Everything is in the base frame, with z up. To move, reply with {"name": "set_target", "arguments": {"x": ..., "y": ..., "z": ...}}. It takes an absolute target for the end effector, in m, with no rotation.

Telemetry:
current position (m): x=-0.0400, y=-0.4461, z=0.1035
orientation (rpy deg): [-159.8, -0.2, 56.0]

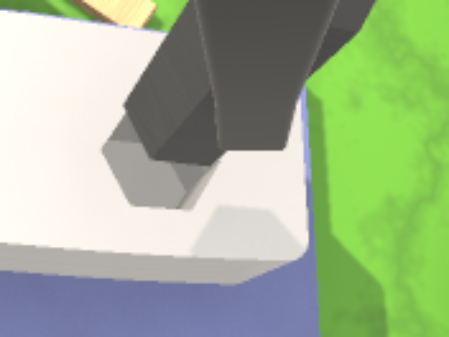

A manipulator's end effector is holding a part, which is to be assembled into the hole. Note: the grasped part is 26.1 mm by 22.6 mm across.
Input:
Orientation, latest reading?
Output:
[-159.8, -0.2, 56.0]
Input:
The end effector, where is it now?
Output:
x=-0.0400, y=-0.4461, z=0.1035
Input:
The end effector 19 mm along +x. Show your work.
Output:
Now at x=-0.0400, y=-0.4461, z=0.1035
Move by x=0.0190, y=0.0000, z=0.0000
x: -0.0400 + 0.0190 = -0.0210
y: -0.4461 + 0.0000 = -0.4461
z: 0.1035 + 0.0000 = 0.1035
Final answer: {"name": "set_target", "arguments": {"x": -0.0210, "y": -0.4461, "z": 0.1035}}
